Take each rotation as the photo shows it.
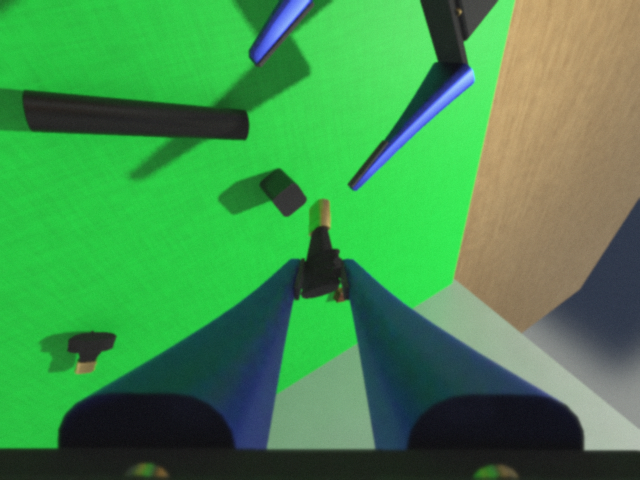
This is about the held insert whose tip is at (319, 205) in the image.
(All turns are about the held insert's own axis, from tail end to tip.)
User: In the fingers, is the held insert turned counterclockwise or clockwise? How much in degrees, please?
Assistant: 26° clockwise
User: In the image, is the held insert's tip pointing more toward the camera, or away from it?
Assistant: away
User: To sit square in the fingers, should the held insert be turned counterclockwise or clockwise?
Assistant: counterclockwise
